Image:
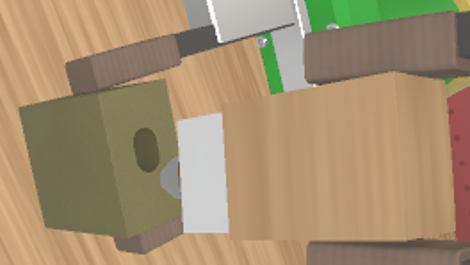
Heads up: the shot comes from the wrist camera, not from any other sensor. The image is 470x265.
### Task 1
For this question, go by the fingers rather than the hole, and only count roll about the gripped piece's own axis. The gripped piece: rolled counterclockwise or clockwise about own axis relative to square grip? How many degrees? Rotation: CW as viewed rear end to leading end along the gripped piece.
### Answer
0°
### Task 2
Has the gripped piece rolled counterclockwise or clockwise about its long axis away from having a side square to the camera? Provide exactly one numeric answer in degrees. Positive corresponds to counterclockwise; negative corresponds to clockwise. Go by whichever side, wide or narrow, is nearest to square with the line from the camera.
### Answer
-2
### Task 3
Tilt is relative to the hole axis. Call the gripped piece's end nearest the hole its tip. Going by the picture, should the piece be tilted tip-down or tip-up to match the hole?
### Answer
tip-up
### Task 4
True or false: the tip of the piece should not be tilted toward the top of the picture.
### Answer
False
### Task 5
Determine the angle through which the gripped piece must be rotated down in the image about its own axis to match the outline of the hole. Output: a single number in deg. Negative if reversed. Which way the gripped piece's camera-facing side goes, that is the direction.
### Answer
+13
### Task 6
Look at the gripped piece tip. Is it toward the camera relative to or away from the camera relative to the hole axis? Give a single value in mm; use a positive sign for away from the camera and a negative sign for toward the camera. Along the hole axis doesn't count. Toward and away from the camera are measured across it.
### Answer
0
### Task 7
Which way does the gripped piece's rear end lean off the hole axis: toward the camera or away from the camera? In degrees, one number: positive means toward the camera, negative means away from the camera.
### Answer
+2
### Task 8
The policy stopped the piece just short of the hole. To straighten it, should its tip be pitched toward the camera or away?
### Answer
Its tip should be pitched toward the camera.
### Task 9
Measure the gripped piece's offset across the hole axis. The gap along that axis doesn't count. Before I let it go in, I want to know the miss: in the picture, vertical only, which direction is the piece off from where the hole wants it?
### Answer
Down
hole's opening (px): x=146, y=150
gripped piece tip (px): x=164, y=179
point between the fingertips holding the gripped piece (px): x=327, y=161
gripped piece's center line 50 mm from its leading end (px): x=315, y=165
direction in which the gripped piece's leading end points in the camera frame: [-0.65, 0.06, 0.75]
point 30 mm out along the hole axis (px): x=227, y=146
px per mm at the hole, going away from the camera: 3.0
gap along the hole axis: 7 mm
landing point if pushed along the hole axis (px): x=148, y=179
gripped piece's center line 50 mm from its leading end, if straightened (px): x=321, y=180
